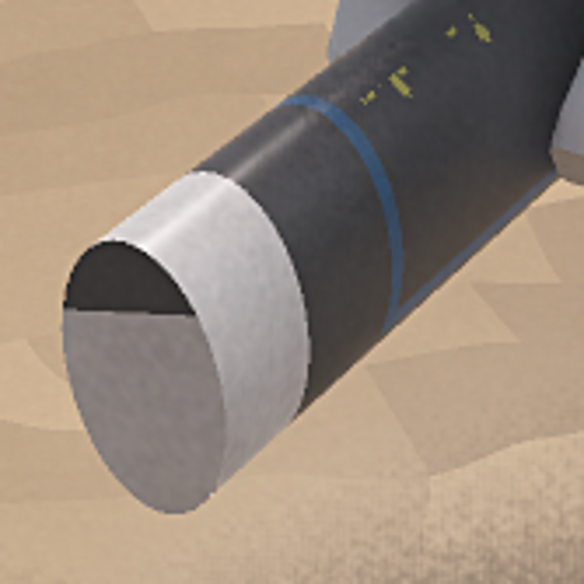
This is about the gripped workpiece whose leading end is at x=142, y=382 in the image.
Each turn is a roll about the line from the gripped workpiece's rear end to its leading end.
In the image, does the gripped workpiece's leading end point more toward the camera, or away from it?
toward

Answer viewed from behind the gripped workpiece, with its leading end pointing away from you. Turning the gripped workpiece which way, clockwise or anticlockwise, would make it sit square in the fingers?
anticlockwise
